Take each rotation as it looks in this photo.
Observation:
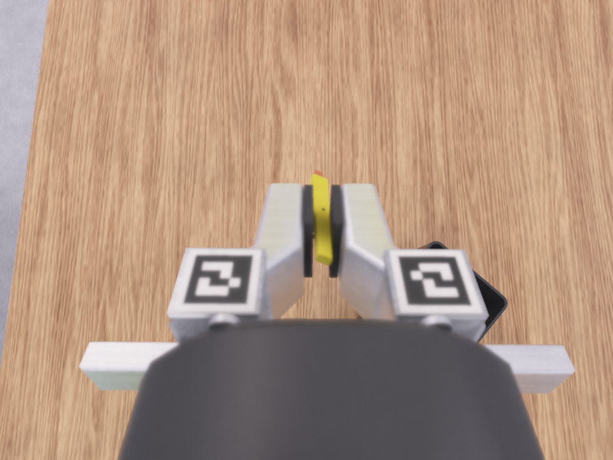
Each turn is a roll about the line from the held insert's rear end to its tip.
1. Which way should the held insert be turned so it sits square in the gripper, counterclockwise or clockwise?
Counterclockwise

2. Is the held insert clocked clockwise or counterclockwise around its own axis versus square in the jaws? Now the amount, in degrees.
Clockwise, 23°

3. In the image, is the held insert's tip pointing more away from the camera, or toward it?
Away
